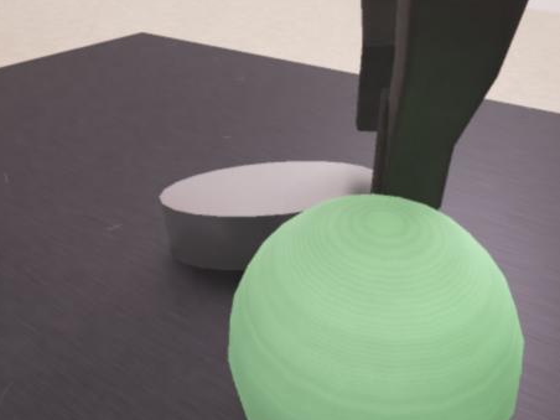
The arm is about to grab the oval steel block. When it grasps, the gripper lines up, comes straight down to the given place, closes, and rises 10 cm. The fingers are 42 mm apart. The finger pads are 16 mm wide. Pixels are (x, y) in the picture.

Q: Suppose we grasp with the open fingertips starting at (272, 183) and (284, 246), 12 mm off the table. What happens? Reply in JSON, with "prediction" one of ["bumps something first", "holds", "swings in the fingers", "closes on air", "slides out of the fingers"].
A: {"prediction": "holds"}
